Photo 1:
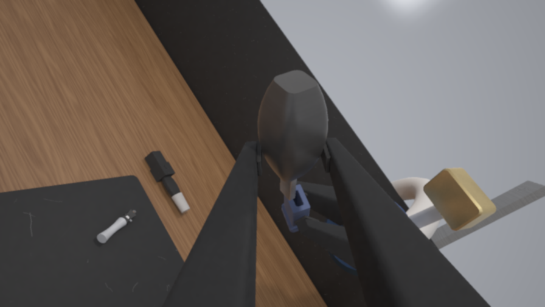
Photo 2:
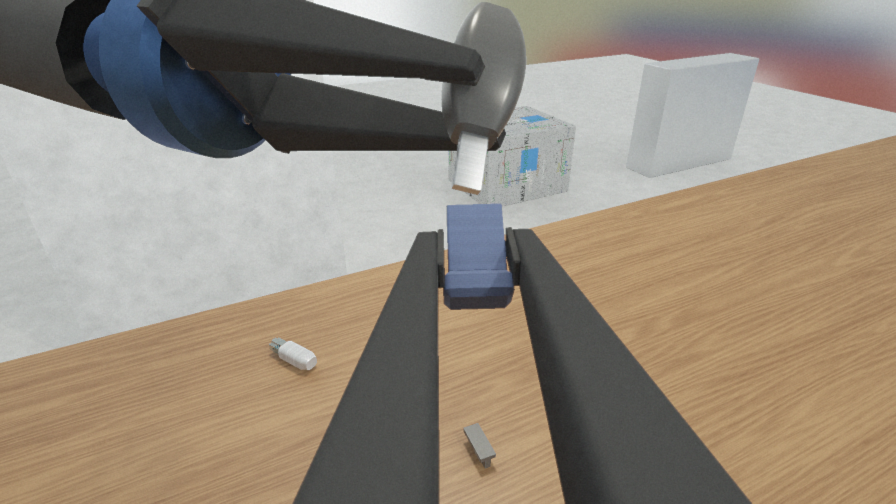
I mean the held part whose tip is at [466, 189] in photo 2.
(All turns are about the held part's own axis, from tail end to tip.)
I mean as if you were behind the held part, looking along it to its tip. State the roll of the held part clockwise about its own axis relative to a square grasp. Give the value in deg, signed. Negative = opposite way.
-31
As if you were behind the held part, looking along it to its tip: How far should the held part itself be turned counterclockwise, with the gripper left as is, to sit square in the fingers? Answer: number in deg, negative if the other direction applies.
-31
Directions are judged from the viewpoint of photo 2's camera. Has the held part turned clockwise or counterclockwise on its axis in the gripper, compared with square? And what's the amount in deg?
31° clockwise
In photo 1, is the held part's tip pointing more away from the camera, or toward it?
Away
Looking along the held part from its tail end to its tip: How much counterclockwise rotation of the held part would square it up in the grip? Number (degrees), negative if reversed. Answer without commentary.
-31
